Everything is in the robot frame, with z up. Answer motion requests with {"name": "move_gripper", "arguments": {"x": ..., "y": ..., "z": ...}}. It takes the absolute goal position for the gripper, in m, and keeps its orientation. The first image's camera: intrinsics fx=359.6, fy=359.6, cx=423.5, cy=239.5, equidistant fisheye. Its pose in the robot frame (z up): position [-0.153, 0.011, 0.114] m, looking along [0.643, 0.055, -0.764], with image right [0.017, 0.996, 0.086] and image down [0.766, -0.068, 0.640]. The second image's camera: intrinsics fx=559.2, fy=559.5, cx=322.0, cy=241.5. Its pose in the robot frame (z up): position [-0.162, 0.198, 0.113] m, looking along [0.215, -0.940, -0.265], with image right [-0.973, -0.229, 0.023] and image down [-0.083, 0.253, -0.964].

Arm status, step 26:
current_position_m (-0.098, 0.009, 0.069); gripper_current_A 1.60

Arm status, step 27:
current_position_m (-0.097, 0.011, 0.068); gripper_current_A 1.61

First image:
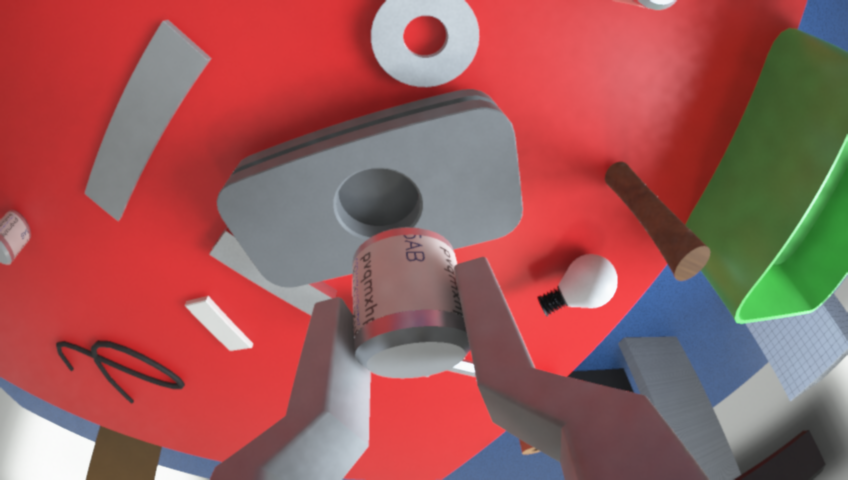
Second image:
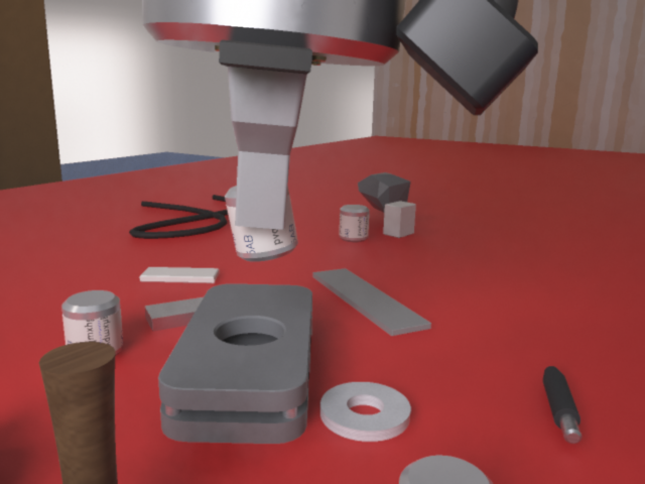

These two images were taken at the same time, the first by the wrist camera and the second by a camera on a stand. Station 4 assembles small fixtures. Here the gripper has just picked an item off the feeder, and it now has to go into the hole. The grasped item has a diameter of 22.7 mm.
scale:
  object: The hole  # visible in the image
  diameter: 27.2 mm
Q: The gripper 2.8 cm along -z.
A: {"name": "move_gripper", "arguments": {"x": -0.097, "y": 0.011, "z": 0.040}}

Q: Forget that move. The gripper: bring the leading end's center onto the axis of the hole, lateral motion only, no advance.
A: {"name": "move_gripper", "arguments": {"x": -0.087, "y": 0.004, "z": 0.068}}
